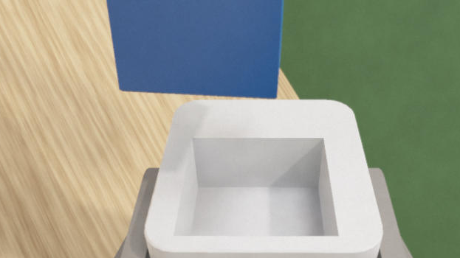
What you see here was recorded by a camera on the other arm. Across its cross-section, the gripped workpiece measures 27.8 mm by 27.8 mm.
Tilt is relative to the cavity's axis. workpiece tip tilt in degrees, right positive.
-2
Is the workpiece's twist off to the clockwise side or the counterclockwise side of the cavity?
clockwise
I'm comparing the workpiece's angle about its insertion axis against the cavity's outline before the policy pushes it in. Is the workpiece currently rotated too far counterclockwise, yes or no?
No.
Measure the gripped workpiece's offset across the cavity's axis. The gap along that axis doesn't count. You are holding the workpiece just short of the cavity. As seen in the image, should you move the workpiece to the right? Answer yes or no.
Yes
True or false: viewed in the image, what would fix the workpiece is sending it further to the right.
True
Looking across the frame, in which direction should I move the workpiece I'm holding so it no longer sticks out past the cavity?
To the right.
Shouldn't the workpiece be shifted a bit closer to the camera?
Yes
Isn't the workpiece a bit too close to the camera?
No
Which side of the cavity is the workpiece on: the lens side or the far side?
the far side
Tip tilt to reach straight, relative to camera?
8° away from the camera.
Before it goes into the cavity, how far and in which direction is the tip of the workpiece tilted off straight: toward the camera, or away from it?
8° toward the camera
